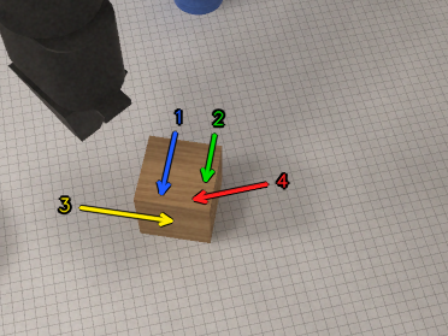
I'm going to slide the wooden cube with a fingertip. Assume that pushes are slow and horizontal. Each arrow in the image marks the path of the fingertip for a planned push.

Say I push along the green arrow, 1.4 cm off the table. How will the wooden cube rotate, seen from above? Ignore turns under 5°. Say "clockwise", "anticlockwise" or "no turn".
clockwise
